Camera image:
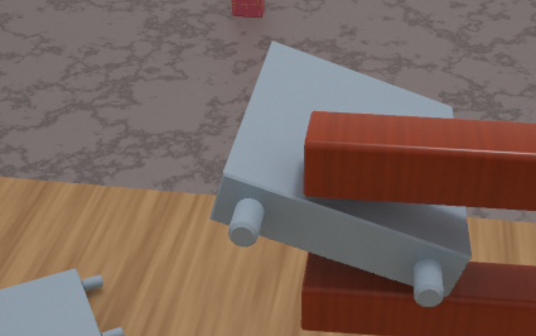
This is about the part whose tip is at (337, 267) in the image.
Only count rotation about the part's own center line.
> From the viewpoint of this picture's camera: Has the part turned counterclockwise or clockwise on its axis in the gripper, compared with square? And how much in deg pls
18 deg clockwise
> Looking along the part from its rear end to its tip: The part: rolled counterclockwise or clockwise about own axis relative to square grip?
Counterclockwise
